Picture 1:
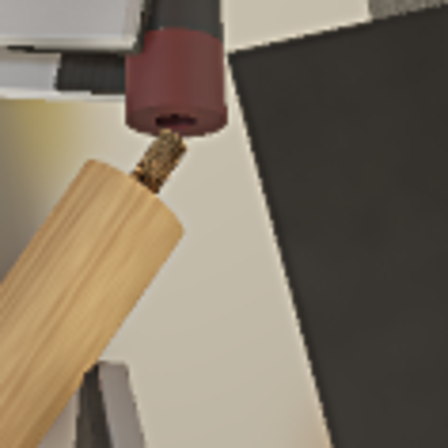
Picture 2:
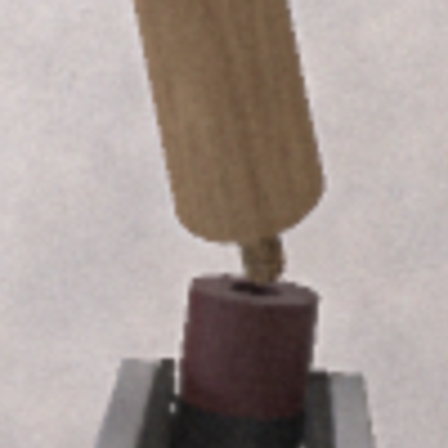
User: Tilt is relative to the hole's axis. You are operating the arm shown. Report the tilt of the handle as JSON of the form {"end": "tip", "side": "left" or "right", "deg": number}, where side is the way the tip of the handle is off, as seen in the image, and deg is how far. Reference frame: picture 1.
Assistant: {"end": "tip", "side": "right", "deg": 33}

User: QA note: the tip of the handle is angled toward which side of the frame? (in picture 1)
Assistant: Right

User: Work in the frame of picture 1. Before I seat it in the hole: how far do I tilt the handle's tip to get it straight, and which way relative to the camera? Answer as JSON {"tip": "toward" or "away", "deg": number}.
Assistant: {"tip": "toward", "deg": 6}

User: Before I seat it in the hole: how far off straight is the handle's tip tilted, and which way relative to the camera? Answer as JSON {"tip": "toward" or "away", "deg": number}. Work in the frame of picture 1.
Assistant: {"tip": "away", "deg": 6}

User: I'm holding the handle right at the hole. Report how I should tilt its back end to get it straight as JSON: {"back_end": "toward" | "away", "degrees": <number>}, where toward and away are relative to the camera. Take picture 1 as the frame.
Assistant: {"back_end": "away", "degrees": 6}

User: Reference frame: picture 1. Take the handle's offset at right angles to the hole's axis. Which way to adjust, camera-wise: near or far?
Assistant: Near.
